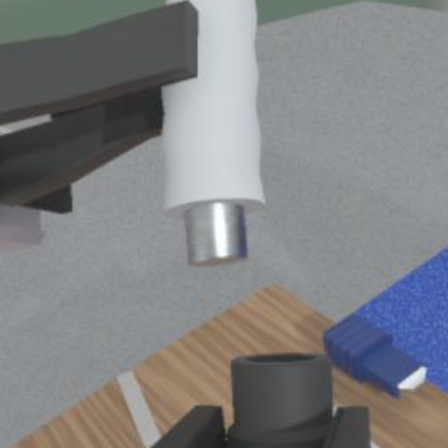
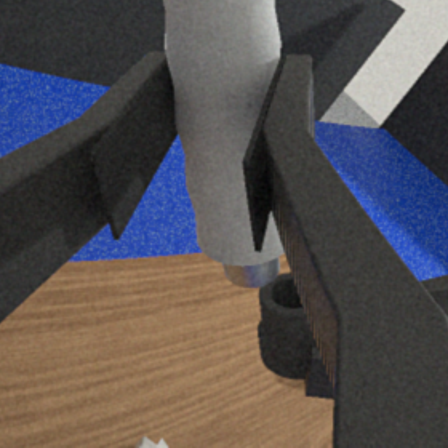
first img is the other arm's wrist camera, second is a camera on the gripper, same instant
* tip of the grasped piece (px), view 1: [218, 262]
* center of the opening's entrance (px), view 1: [280, 358]
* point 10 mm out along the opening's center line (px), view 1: [279, 304]
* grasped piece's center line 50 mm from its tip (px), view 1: [209, 37]
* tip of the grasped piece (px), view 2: [252, 270]
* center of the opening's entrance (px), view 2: [295, 292]
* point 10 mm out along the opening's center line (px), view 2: [293, 262]
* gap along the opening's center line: 18 mm
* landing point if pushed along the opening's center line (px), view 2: [259, 330]
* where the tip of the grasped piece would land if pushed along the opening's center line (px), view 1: [220, 353]

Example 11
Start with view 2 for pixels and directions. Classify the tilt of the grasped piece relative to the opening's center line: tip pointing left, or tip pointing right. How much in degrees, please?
right, 3°

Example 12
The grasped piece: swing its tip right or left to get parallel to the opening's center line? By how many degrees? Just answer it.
left, 3°

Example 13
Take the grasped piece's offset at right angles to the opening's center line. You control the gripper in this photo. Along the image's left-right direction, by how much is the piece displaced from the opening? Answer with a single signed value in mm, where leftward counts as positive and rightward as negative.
+10 mm

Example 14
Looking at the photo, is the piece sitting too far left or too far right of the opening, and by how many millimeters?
Too far left, 10 mm

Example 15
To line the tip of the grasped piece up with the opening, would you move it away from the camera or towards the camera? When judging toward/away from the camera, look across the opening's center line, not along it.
away

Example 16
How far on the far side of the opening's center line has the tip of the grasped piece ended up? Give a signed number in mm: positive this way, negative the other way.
-14

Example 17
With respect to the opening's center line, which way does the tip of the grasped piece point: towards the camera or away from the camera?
away

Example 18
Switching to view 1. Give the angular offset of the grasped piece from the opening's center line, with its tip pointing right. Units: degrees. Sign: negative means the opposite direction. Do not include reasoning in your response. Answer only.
5

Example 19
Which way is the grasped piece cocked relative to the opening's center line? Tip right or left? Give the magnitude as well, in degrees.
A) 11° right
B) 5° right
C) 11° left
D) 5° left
B
